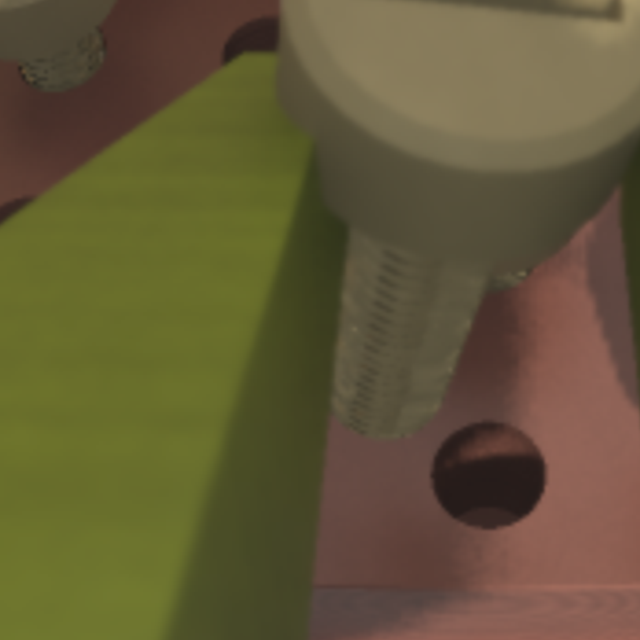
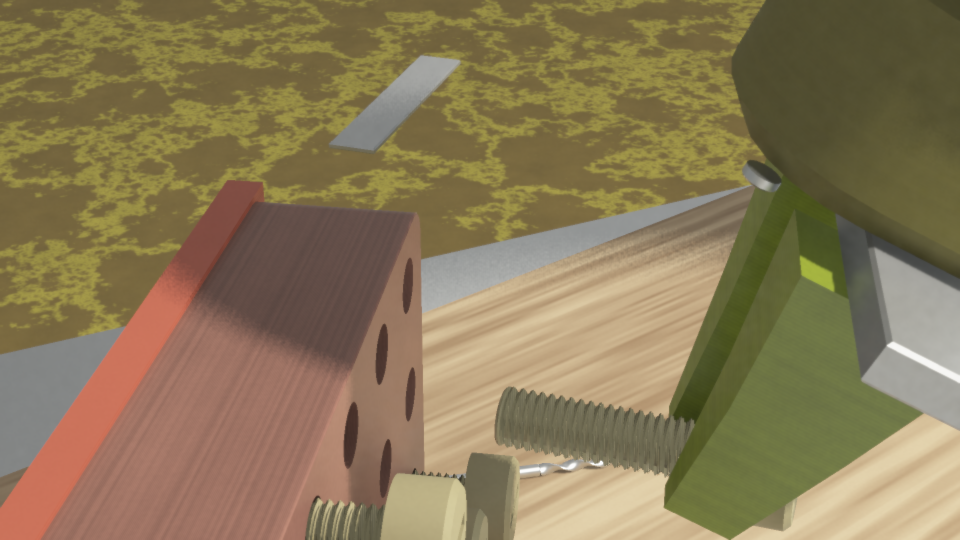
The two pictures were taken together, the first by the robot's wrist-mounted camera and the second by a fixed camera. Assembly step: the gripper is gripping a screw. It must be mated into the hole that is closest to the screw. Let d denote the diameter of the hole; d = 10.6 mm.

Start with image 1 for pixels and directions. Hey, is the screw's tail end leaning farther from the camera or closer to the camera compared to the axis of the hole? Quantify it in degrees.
Closer, 1°
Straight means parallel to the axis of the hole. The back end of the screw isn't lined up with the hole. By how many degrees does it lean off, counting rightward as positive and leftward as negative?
+10°
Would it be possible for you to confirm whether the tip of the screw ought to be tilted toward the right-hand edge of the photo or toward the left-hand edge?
It ought to be tilted toward the right-hand edge.
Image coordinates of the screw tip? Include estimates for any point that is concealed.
[382, 382]
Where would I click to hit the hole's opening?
[488, 474]
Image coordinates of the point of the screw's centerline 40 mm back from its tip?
[463, 77]
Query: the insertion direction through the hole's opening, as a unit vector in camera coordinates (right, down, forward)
[0.00, 0.58, 0.81]
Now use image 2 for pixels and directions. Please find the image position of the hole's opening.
[351, 435]
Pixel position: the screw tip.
[502, 415]
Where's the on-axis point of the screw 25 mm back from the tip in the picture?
[655, 443]
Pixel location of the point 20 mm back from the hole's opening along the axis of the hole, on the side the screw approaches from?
[476, 446]
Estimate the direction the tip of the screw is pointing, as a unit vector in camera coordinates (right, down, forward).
[-0.95, -0.15, 0.27]
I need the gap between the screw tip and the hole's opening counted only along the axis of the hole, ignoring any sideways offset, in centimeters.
2.31 cm
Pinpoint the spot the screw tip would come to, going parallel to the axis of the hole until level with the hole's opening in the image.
[361, 403]
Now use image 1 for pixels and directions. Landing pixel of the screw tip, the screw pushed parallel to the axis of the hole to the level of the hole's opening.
[399, 479]
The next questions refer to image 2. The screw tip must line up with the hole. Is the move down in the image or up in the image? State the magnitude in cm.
Down, 0.52 cm
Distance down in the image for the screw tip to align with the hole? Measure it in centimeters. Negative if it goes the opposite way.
0.52
